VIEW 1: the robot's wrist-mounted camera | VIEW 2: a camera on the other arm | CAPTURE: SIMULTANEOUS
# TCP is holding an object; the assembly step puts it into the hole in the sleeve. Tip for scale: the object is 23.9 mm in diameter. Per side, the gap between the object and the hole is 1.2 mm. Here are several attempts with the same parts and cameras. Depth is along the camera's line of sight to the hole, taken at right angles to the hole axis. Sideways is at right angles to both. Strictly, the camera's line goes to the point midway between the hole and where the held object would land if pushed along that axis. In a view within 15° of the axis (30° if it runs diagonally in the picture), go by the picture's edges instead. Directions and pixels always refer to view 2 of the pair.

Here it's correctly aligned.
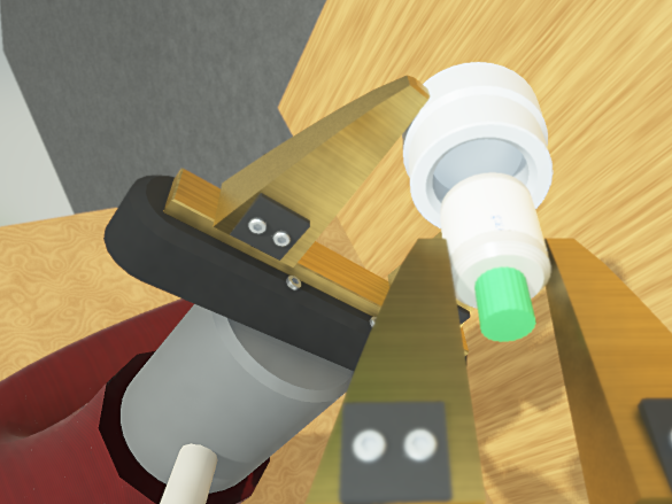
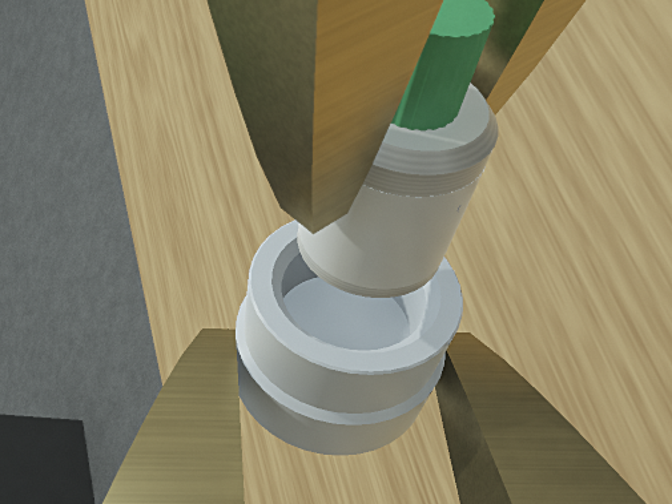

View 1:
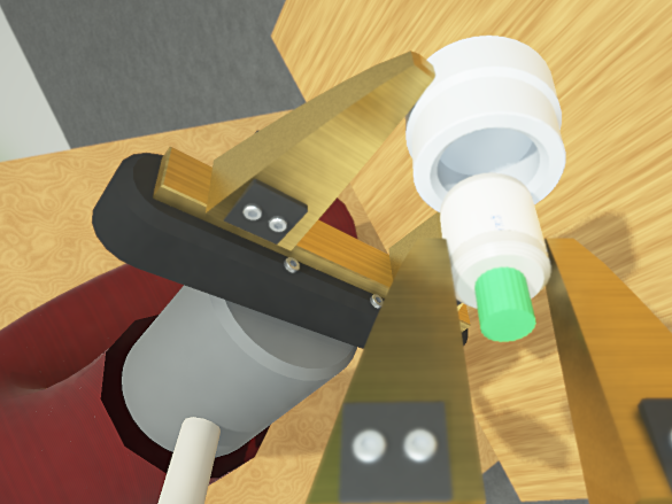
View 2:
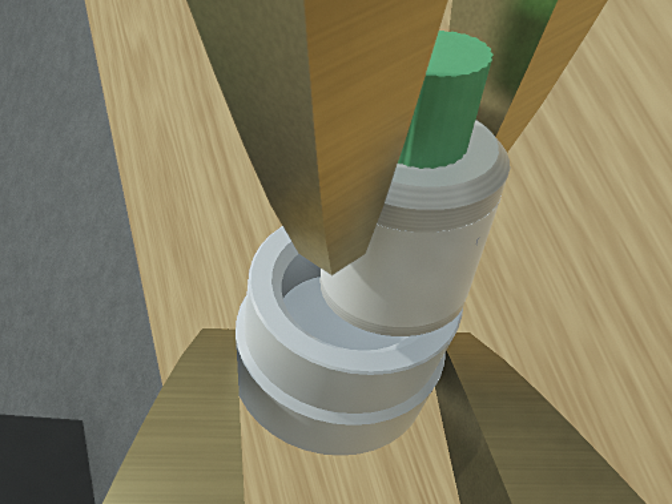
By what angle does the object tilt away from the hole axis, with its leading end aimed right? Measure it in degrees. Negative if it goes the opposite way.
7
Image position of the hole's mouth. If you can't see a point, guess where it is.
[355, 284]

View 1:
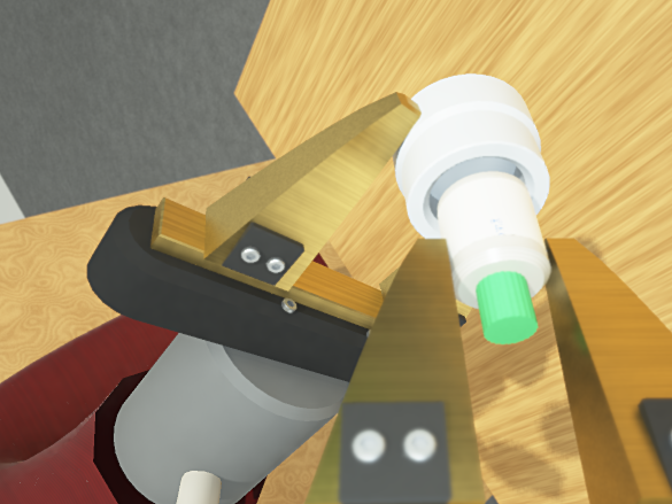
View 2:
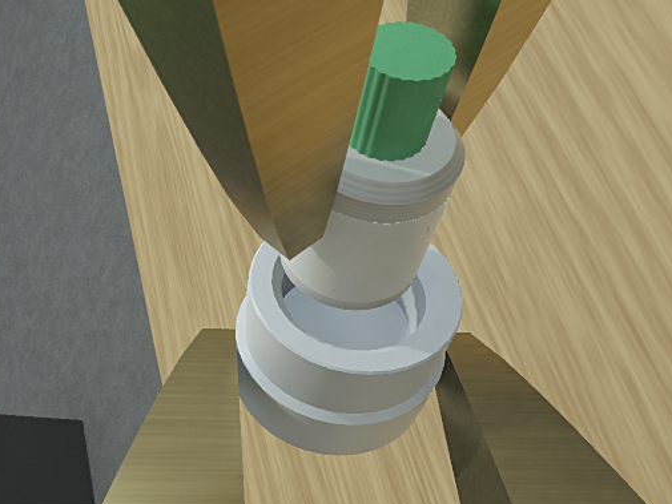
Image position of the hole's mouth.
[355, 284]
